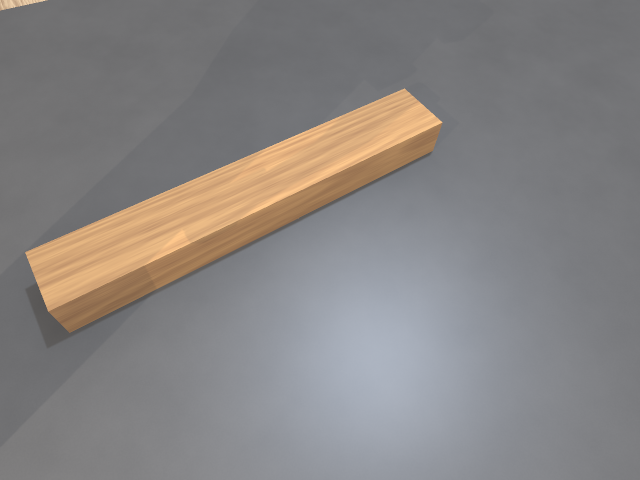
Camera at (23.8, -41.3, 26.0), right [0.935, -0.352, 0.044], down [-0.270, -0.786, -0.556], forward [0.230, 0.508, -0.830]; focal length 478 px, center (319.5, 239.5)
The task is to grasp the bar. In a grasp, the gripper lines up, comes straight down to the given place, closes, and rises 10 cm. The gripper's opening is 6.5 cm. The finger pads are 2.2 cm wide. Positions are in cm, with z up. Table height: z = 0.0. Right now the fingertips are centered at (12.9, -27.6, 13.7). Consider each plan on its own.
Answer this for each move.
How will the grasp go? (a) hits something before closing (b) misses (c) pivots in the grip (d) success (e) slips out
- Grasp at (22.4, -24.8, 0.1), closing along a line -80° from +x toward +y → a
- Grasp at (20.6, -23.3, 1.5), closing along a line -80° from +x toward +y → d
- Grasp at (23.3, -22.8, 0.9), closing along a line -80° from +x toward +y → d
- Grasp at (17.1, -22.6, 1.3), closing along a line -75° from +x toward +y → a
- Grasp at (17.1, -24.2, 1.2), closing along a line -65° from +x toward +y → c
